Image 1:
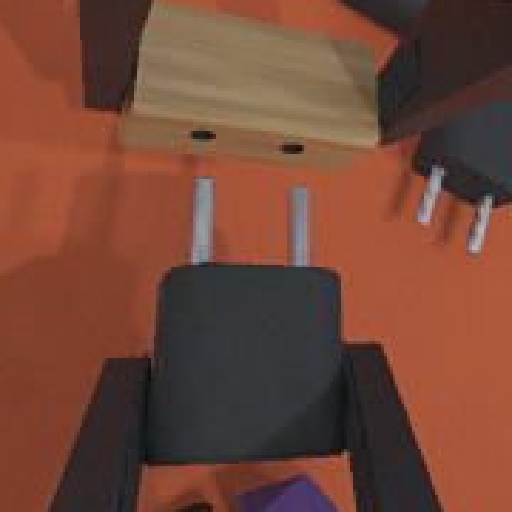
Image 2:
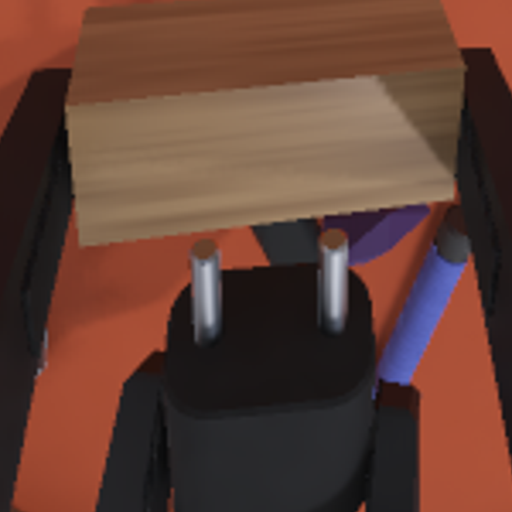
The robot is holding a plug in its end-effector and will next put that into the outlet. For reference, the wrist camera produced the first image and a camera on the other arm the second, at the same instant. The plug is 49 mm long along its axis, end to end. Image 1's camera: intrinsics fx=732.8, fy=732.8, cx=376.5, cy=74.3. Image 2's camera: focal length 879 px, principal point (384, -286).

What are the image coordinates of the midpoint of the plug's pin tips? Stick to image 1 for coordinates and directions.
(253, 184)
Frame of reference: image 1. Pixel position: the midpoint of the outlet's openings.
(248, 142)
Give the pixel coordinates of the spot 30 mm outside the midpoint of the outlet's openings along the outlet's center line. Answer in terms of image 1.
(242, 289)
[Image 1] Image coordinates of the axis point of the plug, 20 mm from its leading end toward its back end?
(250, 286)
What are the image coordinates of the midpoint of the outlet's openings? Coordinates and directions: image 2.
(263, 184)
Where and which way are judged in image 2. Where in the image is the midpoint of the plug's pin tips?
(269, 244)
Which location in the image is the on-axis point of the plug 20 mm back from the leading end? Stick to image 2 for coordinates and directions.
(271, 336)
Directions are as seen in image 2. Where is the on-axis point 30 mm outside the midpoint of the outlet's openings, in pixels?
(264, 326)
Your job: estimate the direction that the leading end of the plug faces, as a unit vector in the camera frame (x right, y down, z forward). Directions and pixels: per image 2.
[0.03, -0.94, -0.35]
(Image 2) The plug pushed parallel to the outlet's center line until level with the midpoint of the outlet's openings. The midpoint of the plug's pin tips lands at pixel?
(269, 194)
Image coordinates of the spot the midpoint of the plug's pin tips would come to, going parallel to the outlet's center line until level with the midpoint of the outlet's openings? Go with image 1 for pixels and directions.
(255, 139)
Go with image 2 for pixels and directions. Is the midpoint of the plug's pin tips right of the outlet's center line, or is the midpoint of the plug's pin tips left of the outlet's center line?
Right
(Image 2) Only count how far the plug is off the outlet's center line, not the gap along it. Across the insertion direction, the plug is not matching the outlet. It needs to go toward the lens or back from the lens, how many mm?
Back from the lens, 1.9 mm.
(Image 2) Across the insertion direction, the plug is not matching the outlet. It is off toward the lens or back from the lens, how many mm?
Toward the lens, 1.9 mm.
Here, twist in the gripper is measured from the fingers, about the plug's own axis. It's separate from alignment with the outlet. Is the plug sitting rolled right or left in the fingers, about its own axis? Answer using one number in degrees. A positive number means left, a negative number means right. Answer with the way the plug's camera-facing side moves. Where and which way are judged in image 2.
-13.5
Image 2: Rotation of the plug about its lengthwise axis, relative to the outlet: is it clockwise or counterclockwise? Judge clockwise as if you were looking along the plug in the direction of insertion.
Counterclockwise
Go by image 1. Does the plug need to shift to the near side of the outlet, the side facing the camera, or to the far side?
far
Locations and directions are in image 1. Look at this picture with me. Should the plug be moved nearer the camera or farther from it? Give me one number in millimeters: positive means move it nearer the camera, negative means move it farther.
-1.7 mm
